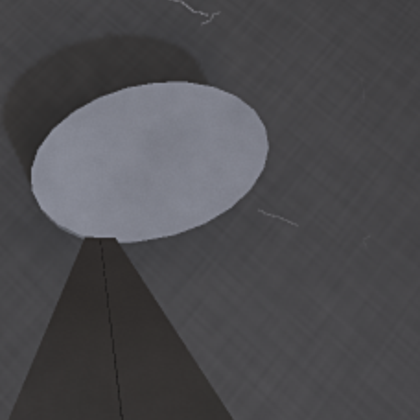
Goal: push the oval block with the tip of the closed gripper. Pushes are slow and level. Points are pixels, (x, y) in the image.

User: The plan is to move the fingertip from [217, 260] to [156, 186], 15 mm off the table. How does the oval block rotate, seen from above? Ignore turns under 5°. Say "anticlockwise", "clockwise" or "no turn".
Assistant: no turn
